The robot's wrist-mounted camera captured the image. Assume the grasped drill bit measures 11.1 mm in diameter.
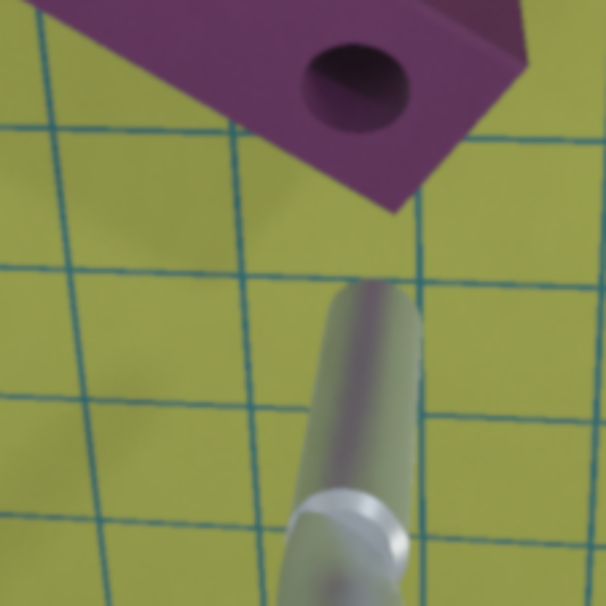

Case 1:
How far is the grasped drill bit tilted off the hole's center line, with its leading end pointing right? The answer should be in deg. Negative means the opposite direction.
3
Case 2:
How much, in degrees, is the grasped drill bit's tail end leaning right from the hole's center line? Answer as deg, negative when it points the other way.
-3
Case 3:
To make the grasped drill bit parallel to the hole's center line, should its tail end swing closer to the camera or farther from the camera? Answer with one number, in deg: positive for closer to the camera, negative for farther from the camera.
-17
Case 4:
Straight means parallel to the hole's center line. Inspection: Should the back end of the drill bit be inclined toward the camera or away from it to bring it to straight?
The back end should be inclined 17° away from the camera.
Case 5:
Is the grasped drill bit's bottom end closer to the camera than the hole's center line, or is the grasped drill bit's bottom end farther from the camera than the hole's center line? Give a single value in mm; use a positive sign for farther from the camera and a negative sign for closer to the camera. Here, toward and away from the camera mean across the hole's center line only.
23
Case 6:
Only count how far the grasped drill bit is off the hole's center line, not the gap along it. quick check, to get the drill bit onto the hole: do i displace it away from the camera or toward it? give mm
toward the camera, 23 mm
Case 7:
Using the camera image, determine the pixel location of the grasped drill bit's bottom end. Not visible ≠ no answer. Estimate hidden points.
(374,319)
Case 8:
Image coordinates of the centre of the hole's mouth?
(355,88)
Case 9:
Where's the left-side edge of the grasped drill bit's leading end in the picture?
(336,315)
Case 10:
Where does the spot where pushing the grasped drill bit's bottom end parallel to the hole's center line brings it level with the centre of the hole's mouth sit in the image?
(375,240)
